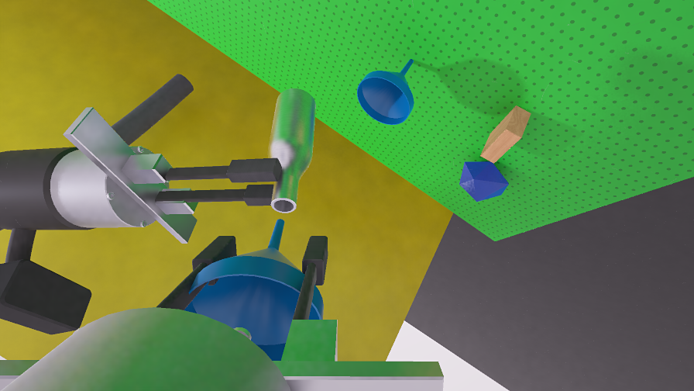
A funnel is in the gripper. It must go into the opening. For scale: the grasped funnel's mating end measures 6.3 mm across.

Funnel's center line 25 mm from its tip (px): [272, 250]

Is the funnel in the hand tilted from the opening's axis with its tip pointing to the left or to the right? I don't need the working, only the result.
Right

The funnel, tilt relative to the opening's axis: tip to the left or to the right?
Right
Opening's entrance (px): [283, 206]
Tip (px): [280, 222]

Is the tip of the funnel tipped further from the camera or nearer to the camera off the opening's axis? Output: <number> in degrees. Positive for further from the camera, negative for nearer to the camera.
18.9

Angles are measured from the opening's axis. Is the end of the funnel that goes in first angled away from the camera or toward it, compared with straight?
away
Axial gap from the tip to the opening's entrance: 1.3 cm
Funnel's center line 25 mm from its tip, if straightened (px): [275, 259]
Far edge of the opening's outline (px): [282, 211]
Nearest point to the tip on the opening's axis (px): [281, 223]
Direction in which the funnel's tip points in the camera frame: [0.00, -0.54, 0.84]
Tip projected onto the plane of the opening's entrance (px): [282, 204]
